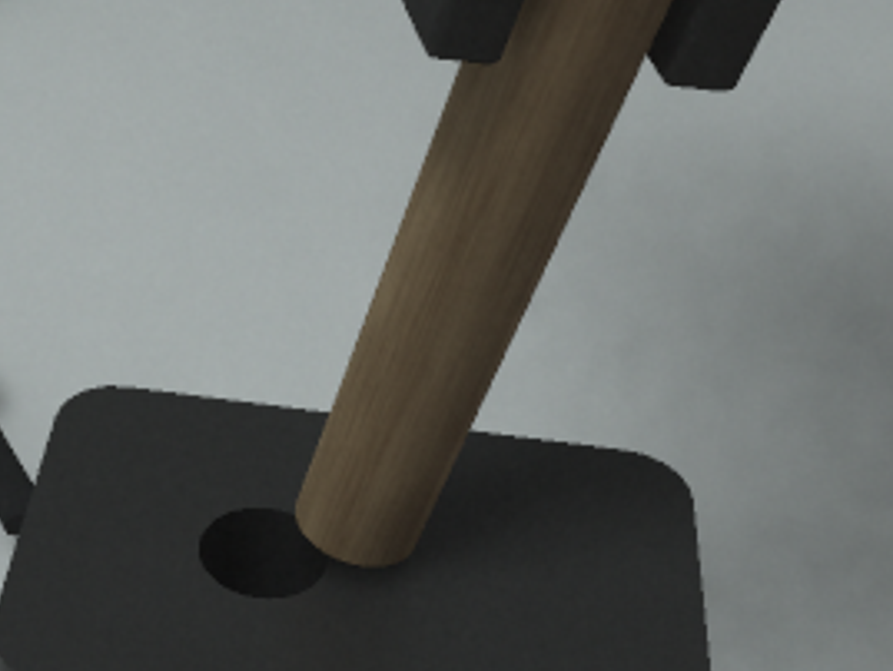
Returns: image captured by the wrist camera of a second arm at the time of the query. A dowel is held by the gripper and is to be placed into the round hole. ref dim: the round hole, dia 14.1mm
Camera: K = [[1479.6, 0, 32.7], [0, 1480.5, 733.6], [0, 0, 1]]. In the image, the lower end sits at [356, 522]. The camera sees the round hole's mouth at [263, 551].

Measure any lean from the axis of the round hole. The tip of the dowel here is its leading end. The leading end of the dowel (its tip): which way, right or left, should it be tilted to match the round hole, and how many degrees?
Right, 8°
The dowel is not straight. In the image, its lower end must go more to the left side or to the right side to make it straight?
right
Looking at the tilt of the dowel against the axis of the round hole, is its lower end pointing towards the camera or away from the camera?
Towards
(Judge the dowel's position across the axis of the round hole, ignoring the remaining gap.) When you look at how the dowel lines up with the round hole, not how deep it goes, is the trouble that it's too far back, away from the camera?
Yes
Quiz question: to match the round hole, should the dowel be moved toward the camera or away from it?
Toward it
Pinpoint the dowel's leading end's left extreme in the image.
[295, 505]
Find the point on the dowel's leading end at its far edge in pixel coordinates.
[362, 483]
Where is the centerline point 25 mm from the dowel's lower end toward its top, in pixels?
[438, 328]
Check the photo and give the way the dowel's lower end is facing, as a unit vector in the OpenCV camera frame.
[-0.14, 0.63, 0.77]
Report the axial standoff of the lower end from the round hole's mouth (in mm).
2.9
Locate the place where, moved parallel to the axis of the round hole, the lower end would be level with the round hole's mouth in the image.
[352, 541]
